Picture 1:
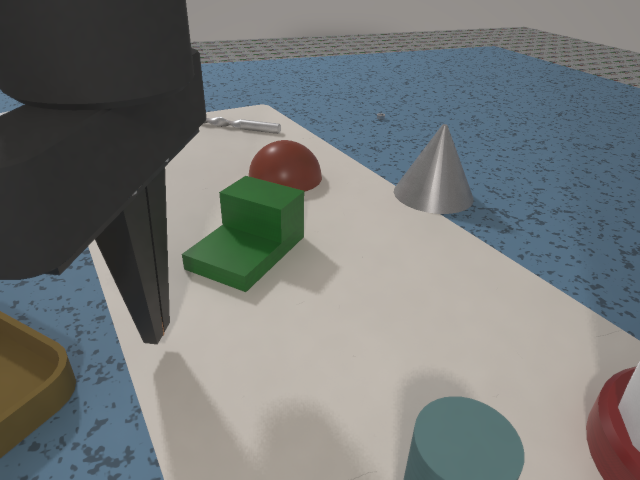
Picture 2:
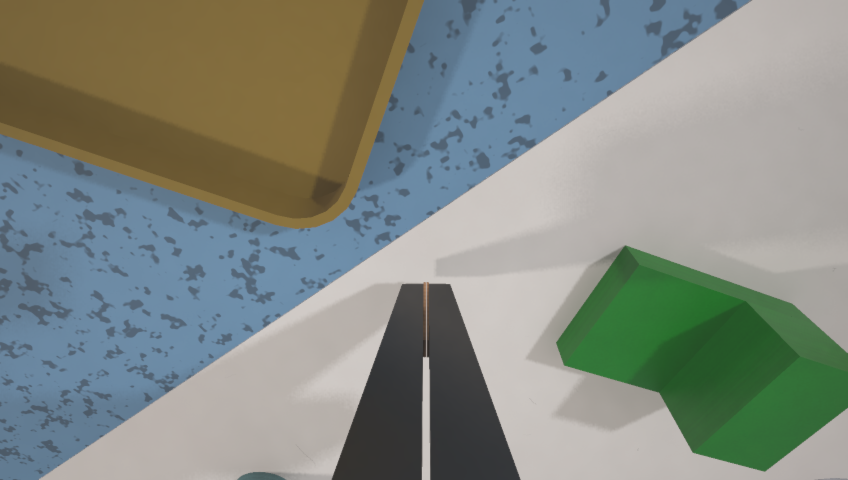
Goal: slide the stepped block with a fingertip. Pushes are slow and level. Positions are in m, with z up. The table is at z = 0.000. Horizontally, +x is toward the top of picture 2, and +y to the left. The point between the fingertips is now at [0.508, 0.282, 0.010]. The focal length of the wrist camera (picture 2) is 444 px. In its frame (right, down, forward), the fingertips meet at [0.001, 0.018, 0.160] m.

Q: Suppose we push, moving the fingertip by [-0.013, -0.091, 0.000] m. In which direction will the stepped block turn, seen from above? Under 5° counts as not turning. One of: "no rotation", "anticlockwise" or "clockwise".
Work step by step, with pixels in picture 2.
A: The push goes from [426, 290] to [670, 319].
In picture 2, it goes mostly right.
The center of mass is at [713, 358]. Projected to the push's height, it's at [704, 347].
The push's line passes above the center of mass.
Pushing right, above the center of mass, turns it clockwise.
Answer: clockwise
